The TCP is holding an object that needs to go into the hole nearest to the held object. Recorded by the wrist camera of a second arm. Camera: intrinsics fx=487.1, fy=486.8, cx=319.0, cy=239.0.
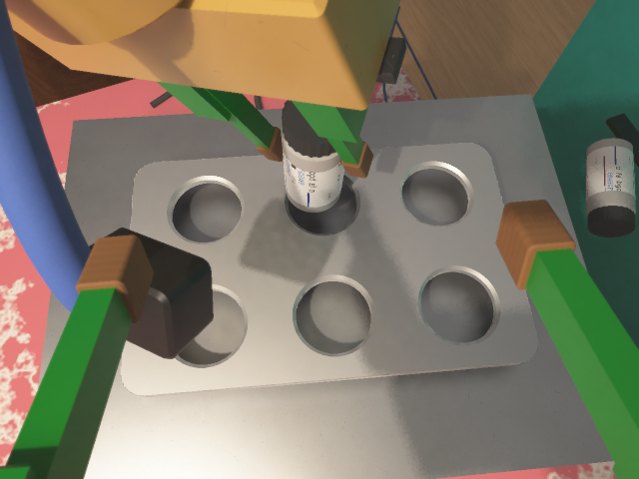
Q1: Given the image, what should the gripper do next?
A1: Swing the object's back end 2° away from the viewer, pivoting on its bottom. Move the object 6 mm to the right and 8 mm toward the viewer. Then push it straight in.
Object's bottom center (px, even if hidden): (313, 188)
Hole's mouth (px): (322, 201)
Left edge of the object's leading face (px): (288, 187)
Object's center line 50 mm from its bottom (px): (315, 146)
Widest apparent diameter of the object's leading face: 49 px
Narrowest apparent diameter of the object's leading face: 44 px
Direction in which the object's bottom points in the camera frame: [-0.03, 0.35, 0.93]
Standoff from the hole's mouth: 2 mm
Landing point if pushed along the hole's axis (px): (313, 189)
